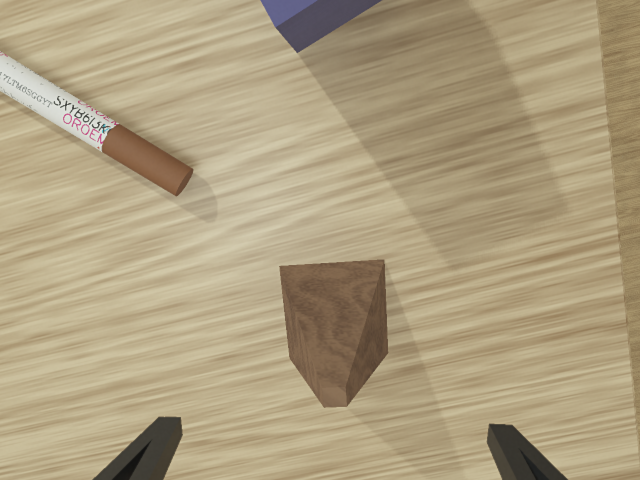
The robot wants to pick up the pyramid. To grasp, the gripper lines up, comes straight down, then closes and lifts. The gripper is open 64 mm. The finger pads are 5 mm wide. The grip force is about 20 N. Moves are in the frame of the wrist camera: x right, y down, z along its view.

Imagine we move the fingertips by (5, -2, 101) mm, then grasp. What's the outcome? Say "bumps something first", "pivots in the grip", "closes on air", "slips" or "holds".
closes on air

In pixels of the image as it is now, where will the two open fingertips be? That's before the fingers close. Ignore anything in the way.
(262, 326) and (412, 329)

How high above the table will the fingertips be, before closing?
55 mm

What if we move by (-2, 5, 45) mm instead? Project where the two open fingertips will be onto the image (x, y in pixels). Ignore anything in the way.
(217, 382) and (426, 386)

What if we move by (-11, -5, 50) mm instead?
(194, 349) and (396, 352)

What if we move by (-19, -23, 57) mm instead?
(175, 289) and (366, 292)

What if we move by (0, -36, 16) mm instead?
(201, 251) and (463, 254)

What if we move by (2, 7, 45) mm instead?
(230, 390) and (438, 394)

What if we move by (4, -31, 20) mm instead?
(219, 273) and (472, 276)

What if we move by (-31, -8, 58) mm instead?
(142, 332) and (331, 335)
